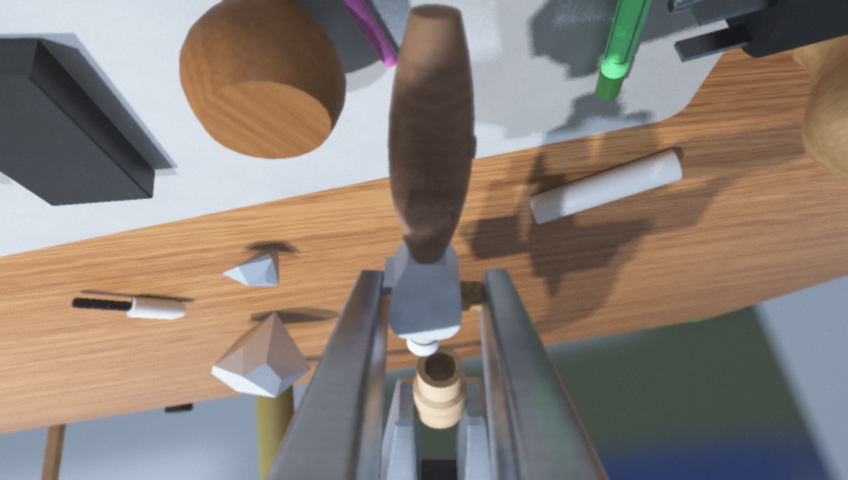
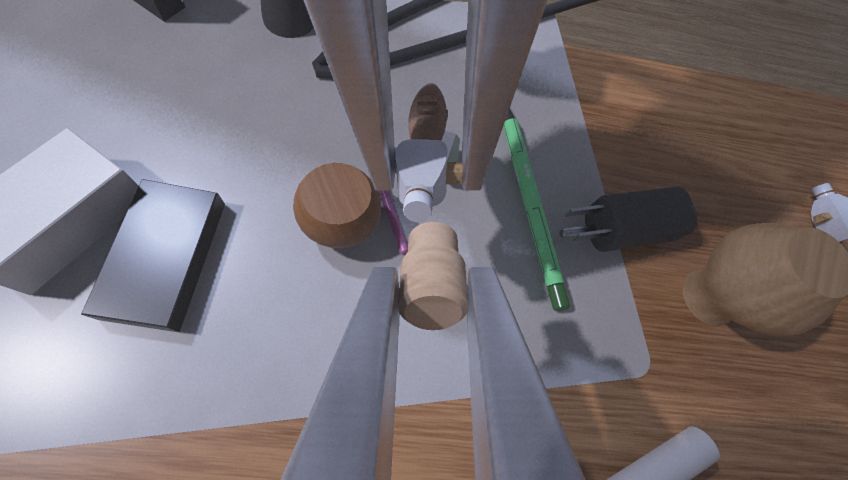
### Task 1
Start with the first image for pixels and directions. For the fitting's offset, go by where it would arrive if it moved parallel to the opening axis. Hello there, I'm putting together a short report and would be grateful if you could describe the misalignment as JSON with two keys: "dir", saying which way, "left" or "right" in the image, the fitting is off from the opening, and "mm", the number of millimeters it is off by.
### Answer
{"dir": "left", "mm": 4.5}
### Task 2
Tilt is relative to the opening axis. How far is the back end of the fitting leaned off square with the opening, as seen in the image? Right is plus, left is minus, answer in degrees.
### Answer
3°
